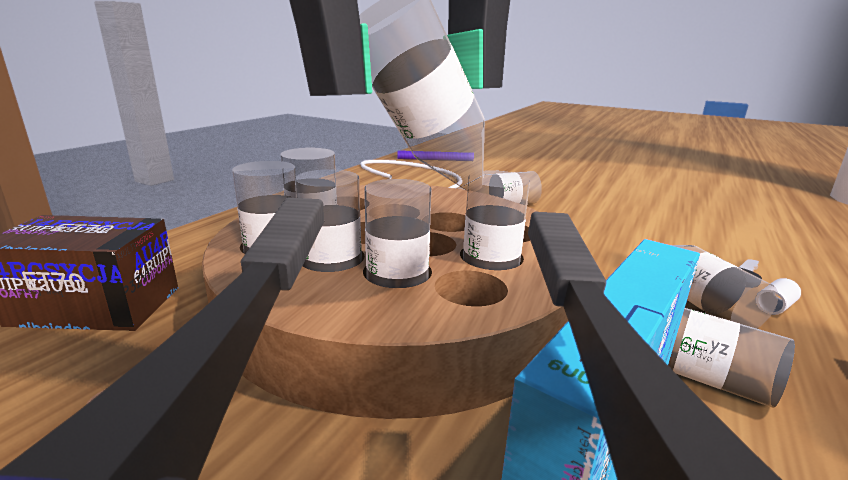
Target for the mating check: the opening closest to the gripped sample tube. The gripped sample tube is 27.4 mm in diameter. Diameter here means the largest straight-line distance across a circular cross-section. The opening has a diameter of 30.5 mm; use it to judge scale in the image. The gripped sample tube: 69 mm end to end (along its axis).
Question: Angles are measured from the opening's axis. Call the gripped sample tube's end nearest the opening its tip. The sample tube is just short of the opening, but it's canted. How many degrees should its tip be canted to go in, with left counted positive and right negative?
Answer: +25.2°

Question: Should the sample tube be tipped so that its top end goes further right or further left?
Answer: right

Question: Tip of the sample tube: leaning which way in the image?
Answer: Right

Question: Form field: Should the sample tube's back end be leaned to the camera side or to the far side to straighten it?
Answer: The back end should be leaned 24.2° to the far side.

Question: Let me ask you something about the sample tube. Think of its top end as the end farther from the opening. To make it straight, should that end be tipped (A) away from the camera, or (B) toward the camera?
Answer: A

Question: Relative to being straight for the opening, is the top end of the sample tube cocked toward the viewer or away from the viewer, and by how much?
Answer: Toward the viewer, 24.2°

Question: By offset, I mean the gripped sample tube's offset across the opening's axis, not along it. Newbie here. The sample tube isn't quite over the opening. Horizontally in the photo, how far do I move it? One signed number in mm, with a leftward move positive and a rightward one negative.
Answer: -1.6 mm

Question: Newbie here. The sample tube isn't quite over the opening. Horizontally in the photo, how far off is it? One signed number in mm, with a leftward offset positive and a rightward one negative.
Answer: +1.6 mm
